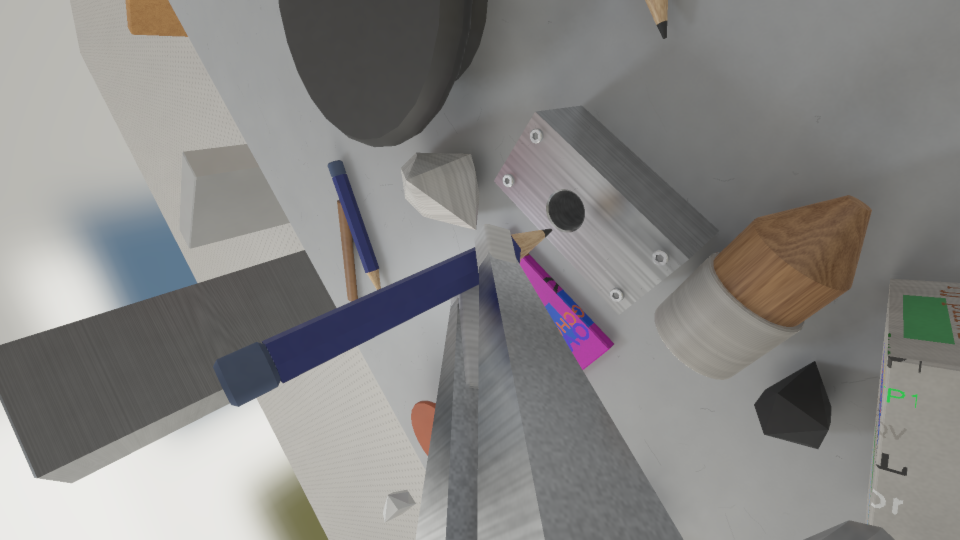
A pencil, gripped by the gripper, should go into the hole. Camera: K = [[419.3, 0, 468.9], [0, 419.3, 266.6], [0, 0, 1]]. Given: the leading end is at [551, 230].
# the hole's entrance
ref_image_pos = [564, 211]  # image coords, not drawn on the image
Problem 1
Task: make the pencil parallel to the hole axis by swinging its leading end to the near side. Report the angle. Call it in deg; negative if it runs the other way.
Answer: -10
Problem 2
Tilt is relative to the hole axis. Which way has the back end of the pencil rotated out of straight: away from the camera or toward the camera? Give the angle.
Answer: Away from the camera, 10°
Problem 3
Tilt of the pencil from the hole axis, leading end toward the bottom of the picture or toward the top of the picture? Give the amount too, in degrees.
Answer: 0°
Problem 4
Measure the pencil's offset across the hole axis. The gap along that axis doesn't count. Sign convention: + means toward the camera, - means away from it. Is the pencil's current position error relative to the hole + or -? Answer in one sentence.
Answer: The error is +.
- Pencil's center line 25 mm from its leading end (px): [492, 257]
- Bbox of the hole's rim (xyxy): [547, 190, 583, 230]
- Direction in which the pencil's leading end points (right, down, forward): [0.77, -0.36, 0.52]
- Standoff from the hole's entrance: 14 mm
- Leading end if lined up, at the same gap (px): [542, 221]
